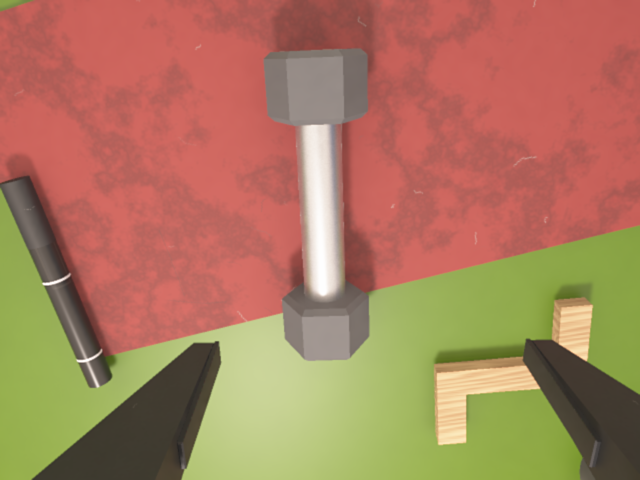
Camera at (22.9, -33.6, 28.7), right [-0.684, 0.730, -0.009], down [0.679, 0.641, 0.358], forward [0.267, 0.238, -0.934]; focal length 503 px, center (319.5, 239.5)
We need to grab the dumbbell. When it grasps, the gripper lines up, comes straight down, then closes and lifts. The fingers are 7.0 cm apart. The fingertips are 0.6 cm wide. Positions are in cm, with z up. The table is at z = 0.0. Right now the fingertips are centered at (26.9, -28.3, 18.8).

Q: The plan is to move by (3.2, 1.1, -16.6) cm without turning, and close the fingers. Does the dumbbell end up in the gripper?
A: Yes.
